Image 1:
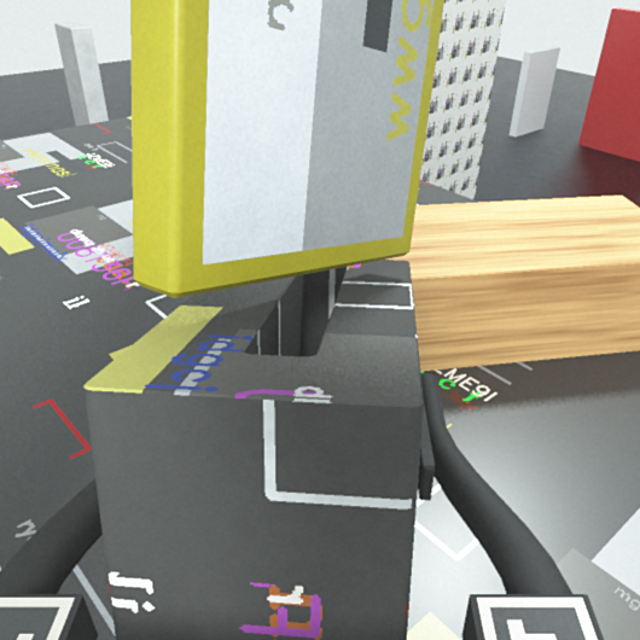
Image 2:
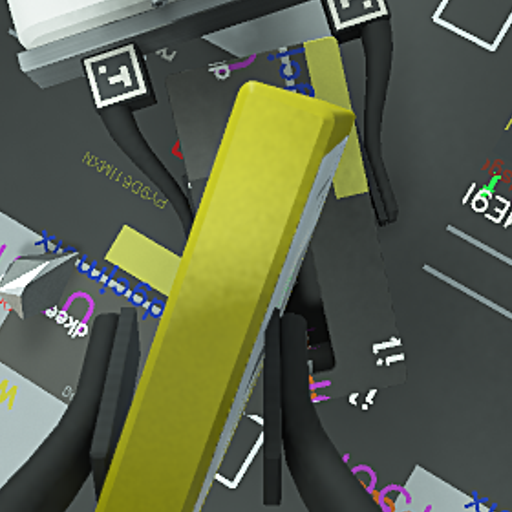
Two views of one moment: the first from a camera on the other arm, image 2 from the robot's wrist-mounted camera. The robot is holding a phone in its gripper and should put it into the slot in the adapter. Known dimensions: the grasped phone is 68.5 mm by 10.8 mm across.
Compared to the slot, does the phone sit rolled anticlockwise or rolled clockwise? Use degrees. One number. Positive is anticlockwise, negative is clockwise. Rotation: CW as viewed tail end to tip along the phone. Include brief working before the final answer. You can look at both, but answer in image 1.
Across its tip, its midline runs from (281, 263) to (314, 272)
Matched to the slot, that would run from (276, 265) to (319, 270)
So it's rolled about 33° clockwise
=> -33

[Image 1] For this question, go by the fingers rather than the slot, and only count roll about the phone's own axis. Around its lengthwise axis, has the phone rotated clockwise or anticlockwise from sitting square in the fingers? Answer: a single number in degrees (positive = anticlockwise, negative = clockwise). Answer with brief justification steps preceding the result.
Across its tip, its midline runs from (281, 263) to (314, 272)
Square in the fingers, that would run from (277, 264) to (318, 271)
So it's rolled about 20° clockwise
=> -20

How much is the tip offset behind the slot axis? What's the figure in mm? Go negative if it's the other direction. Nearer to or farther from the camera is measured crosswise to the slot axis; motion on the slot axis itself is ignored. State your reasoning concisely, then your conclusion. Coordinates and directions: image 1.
Tip at (297, 267), slot at (308, 297)
Gap along the axis ≈ 7.0 mm
Pushed straight in, it lands at (297, 302)
Its miss has a component of 5.2 px toward the viewer
Scale that way ≈ 1.29 px/mm
Offset = 5.2 / 1.29 = 4.0 mm
=> -4.0

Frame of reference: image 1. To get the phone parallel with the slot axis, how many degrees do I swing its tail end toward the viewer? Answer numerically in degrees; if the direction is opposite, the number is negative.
-1
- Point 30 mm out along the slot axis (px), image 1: (308, 144)
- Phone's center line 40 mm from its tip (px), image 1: (315, 43)
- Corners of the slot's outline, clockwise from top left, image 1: (303, 262), (348, 264), (315, 356), (241, 352)
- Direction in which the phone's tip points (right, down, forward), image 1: [-0.10, 0.94, 0.33]
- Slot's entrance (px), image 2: (288, 248)
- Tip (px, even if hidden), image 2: (289, 234)
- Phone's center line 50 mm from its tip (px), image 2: (269, 264)
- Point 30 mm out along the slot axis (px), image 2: (286, 263)
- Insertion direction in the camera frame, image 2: [0.04, -0.16, 0.99]
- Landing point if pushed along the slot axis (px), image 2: (290, 231)

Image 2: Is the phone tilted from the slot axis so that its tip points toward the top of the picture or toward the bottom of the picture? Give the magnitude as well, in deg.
Up, 1 deg

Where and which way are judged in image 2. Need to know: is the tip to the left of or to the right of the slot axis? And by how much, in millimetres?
Right, 0.5 mm

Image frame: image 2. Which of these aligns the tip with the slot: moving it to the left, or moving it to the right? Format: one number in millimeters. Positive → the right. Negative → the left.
-0.5

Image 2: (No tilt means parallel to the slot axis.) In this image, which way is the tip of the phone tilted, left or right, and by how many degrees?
Right, 4 degrees

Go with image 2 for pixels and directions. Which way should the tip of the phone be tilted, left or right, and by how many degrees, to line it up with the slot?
Left, 4 degrees
